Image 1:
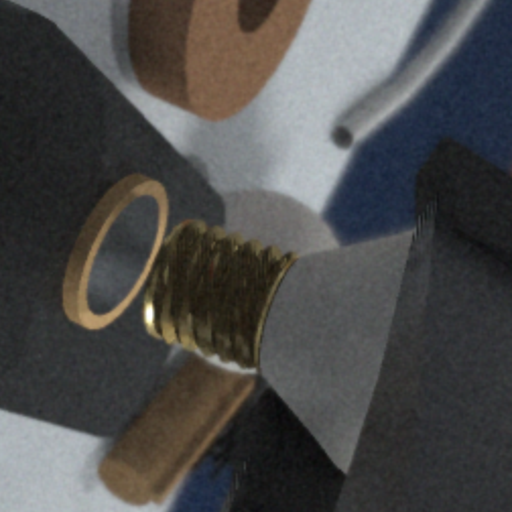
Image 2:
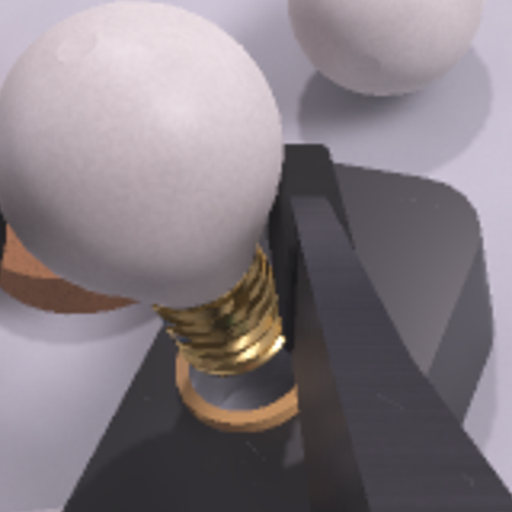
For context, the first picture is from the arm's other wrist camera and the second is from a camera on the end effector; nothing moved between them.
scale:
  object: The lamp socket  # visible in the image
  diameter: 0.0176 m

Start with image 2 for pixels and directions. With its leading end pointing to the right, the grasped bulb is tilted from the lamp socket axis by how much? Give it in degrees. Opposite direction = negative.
6.3

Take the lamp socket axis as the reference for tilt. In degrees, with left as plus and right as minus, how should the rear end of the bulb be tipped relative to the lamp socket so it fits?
-6.3°
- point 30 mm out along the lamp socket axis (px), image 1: [323, 349]
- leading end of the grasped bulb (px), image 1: [171, 277]
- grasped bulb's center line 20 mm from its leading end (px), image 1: [310, 324]
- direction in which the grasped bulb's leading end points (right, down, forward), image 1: [-0.93, -0.31, 0.22]
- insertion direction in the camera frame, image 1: [-0.89, -0.41, 0.18]
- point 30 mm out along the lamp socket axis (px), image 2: [199, 226]

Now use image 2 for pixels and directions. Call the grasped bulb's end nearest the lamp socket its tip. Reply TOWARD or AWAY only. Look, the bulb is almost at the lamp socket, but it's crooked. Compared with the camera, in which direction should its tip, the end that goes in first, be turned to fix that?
AWAY
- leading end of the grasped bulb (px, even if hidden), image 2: [236, 329]
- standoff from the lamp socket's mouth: 7.3 mm
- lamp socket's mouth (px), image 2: [247, 360]
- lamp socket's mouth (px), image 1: [124, 255]
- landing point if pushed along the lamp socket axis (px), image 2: [247, 359]
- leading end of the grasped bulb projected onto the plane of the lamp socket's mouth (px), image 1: [124, 255]
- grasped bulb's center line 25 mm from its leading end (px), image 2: [173, 218]
